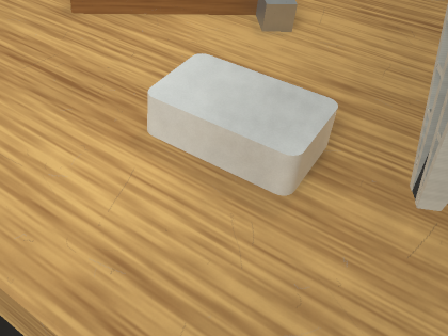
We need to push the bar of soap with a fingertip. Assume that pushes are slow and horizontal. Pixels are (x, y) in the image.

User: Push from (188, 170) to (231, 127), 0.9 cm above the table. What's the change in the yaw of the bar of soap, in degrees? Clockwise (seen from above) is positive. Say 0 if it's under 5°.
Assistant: 0
